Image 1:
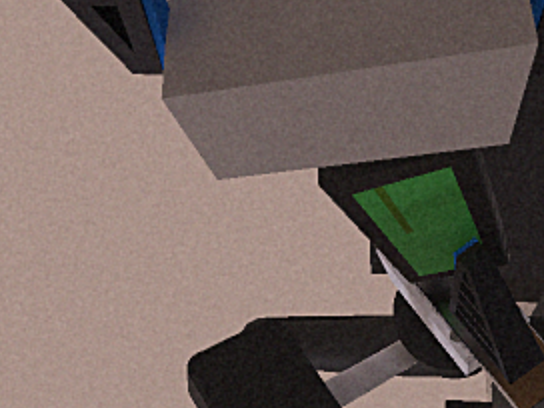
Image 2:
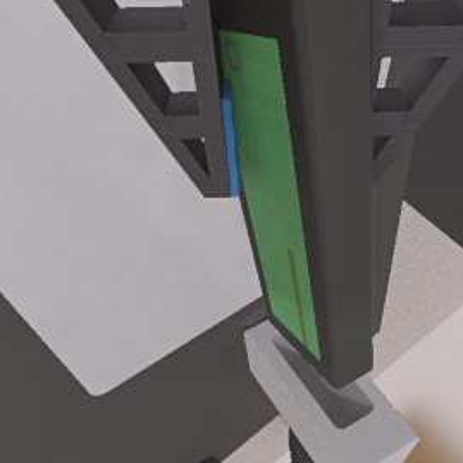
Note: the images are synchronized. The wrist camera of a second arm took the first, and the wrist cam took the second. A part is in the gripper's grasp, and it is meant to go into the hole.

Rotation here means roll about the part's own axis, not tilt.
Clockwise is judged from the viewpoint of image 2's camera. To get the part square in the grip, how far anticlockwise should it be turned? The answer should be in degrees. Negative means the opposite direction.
-30
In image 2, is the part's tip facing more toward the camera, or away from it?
away
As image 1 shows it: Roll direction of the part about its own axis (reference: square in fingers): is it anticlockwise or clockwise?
clockwise
